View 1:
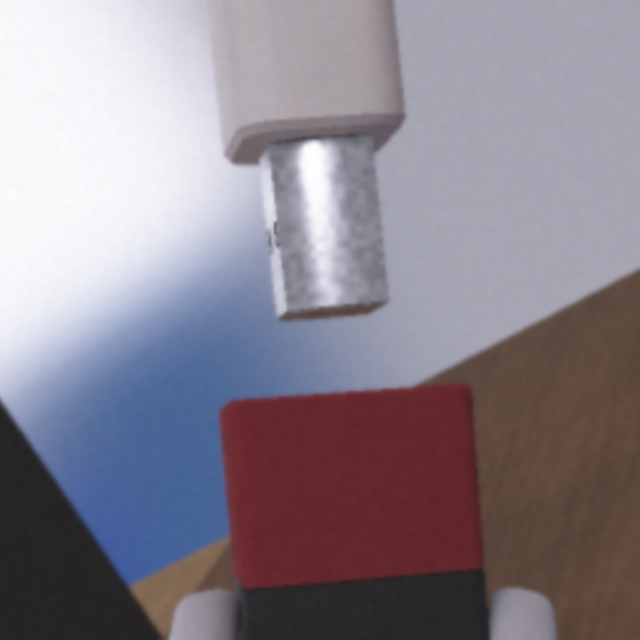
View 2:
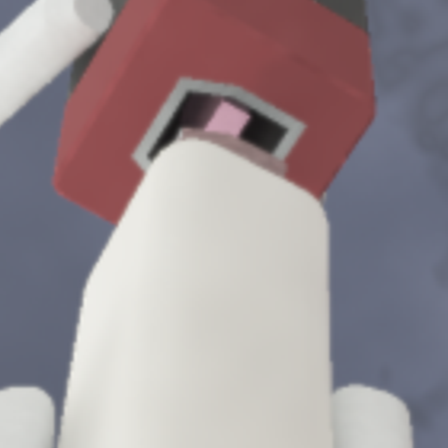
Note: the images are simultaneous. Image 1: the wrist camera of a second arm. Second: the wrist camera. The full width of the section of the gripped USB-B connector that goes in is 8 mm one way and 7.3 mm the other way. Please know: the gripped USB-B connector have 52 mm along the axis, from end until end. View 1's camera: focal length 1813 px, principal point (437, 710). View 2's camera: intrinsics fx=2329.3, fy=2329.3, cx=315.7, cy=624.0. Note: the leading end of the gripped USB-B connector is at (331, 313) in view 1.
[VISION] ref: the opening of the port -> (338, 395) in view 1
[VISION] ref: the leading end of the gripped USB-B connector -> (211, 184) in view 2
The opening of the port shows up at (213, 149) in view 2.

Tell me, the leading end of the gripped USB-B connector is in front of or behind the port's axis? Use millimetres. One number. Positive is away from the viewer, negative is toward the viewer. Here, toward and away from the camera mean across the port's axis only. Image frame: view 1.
0

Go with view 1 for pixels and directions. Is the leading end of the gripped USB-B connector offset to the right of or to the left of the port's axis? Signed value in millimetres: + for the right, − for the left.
0

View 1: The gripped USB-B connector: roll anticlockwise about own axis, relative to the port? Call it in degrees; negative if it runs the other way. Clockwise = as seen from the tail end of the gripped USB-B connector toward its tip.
3

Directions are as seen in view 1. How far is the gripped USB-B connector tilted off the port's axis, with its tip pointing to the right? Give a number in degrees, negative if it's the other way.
2

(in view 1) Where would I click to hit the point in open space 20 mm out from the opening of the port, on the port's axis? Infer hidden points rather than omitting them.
(315, 115)

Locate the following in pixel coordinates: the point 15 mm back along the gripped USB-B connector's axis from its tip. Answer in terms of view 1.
(308, 103)

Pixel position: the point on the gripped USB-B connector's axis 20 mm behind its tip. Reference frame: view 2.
(201, 314)

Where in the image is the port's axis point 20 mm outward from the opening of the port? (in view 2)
(208, 279)

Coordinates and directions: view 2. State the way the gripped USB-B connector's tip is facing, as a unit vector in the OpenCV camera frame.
[-0.01, -0.56, 0.83]

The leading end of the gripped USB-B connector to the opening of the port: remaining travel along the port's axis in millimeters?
6 mm

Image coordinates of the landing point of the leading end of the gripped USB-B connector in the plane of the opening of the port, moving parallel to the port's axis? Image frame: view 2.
(212, 149)

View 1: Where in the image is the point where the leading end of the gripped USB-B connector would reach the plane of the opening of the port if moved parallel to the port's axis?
(338, 395)
